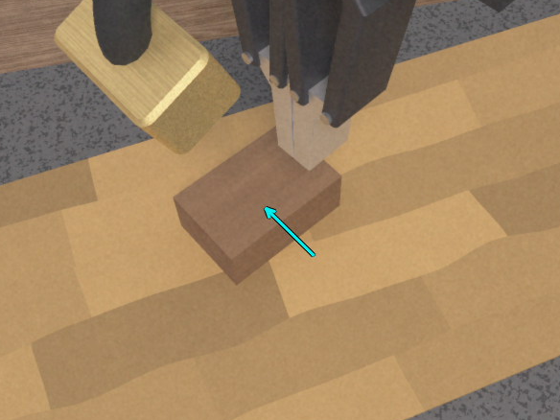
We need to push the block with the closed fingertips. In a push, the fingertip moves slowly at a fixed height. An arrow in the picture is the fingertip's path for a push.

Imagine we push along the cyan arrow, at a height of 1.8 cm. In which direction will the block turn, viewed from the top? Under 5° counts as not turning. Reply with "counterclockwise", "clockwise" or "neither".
neither
